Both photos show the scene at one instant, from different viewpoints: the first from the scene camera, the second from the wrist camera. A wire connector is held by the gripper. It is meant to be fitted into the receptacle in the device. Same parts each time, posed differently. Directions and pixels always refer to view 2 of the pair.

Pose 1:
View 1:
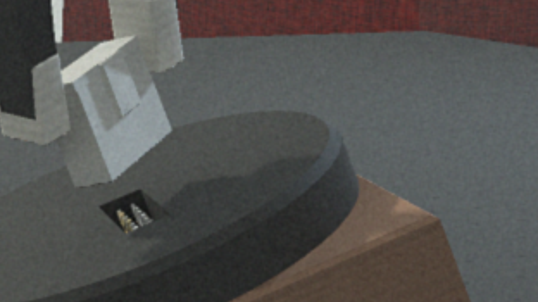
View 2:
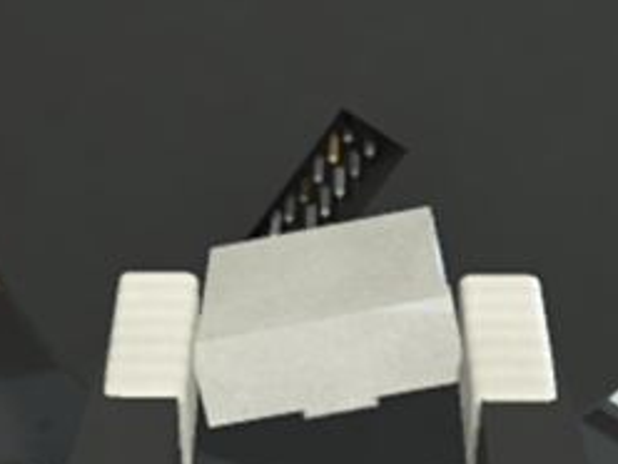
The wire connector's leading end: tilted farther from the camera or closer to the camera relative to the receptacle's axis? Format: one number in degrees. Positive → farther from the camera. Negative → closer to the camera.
0.0
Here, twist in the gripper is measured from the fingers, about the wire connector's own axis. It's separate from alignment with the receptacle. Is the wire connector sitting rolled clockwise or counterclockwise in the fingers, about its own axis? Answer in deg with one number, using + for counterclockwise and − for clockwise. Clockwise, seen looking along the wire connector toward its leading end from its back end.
12.1

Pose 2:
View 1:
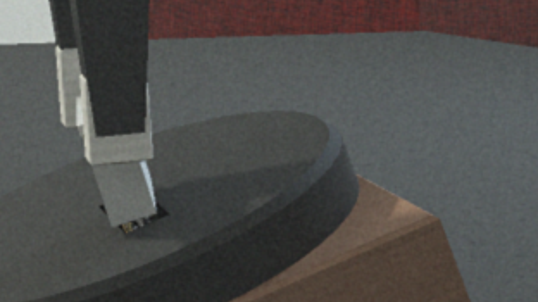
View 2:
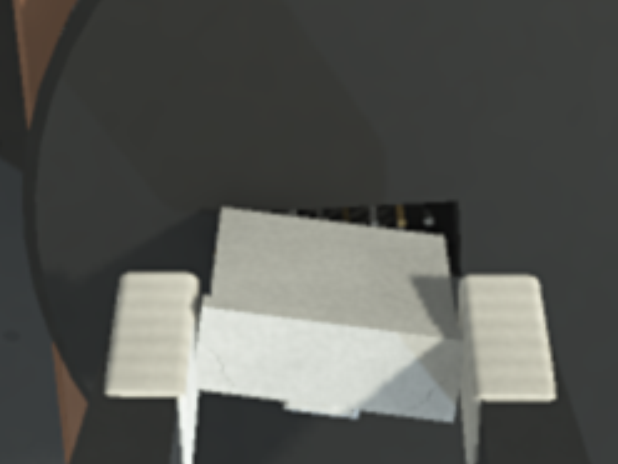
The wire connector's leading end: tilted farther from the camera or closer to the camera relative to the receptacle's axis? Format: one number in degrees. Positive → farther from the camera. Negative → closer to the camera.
-3.2
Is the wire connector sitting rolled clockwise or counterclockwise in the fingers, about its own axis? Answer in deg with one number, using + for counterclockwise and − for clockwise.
-8.0
